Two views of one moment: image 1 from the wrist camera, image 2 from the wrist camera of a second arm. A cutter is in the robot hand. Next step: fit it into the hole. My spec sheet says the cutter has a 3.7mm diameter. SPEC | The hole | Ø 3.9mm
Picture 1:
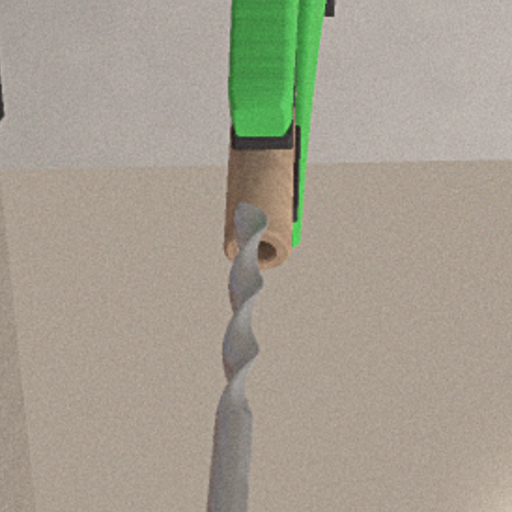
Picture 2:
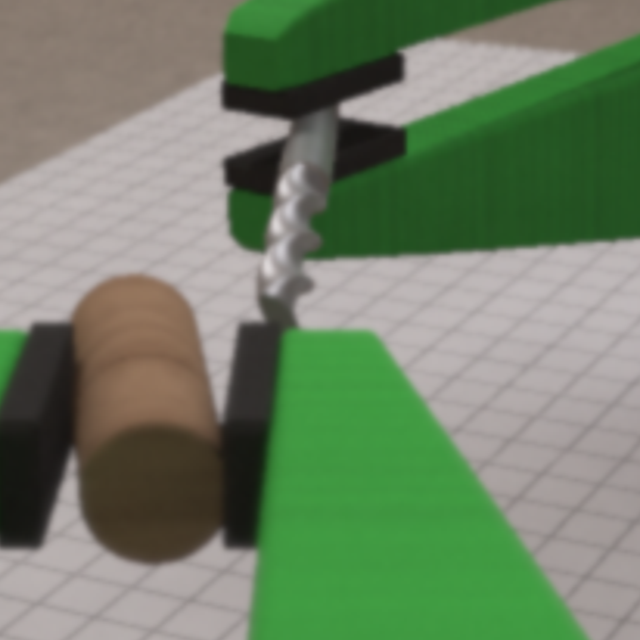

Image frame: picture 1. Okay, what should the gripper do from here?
Tilt the cutter's tail end 9.2° away from the camera, pivoting on its leading end. Move the cutter 1 mm right and 9 mm away from the camera. Then guide it straight in.
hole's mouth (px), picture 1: [257, 252]
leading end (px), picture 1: [252, 211]
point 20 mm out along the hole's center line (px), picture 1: [250, 405]
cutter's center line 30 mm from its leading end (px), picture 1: [233, 429]
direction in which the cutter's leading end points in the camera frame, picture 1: [0.01, -0.76, 0.65]
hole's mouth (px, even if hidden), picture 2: [132, 333]
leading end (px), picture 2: [279, 317]
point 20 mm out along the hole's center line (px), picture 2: [117, 233]
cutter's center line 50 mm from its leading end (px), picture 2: [316, 115]
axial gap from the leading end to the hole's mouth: 1 mm
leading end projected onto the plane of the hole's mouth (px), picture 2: [281, 323]
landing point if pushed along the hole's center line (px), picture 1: [252, 202]

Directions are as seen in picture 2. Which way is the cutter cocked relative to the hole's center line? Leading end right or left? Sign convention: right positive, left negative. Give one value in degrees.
-9.0
